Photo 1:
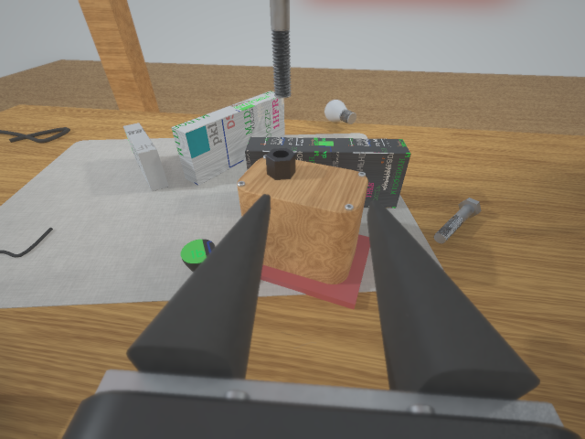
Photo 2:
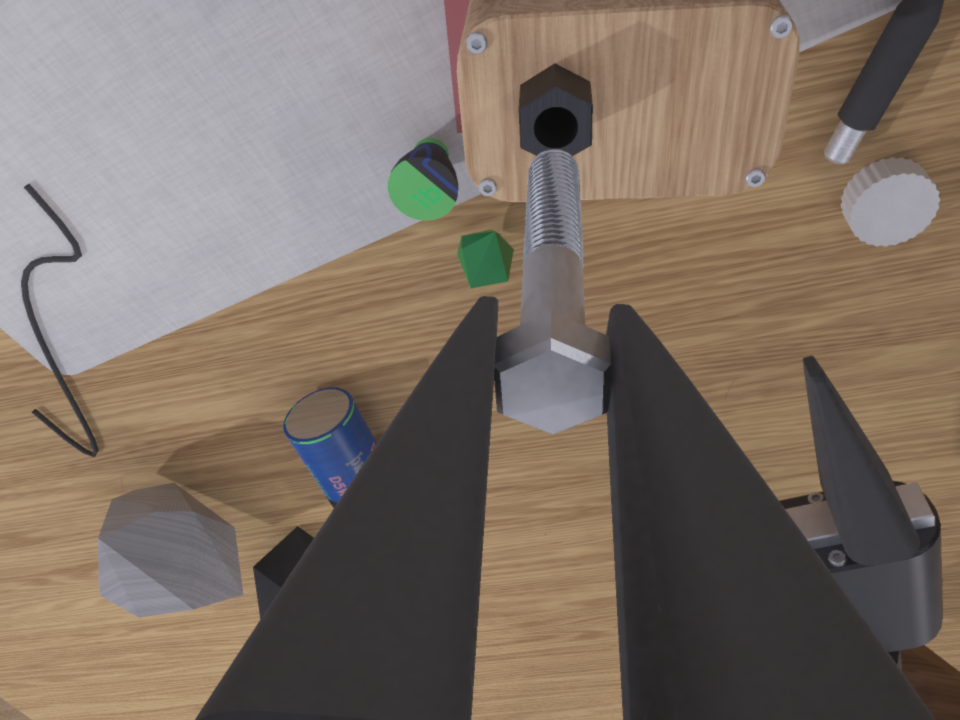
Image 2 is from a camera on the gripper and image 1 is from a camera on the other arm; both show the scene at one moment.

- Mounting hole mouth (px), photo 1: (280, 154)
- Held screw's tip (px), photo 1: (282, 95)
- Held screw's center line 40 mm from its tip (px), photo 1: (279, 11)
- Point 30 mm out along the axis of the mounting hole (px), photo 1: (279, 106)
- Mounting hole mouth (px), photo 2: (555, 128)
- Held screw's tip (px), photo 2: (553, 171)
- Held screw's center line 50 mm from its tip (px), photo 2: (552, 336)
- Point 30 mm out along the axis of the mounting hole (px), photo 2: (557, 193)
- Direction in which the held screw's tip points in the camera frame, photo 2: [0.07, -0.66, 0.75]
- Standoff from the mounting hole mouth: 33.5 mm
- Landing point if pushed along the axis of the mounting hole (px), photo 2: (552, 99)
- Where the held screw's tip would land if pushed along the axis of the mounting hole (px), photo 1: (284, 149)

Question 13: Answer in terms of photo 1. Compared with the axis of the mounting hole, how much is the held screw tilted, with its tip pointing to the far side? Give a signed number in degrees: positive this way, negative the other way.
0

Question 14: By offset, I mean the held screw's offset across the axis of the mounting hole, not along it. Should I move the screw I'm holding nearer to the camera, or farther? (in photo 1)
I should move it nearer.

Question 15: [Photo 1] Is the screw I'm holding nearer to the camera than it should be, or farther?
It's farther than it should be.

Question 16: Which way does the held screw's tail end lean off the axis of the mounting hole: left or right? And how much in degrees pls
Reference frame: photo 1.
0°

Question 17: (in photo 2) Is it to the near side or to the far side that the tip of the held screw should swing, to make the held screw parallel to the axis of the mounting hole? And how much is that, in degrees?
0°

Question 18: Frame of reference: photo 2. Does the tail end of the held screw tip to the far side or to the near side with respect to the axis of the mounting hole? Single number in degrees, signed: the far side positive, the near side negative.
0

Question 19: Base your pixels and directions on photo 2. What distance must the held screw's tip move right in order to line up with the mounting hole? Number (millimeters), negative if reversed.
0.6

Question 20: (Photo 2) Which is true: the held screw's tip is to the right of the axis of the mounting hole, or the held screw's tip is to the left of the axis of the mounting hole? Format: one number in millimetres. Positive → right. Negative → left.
-0.6
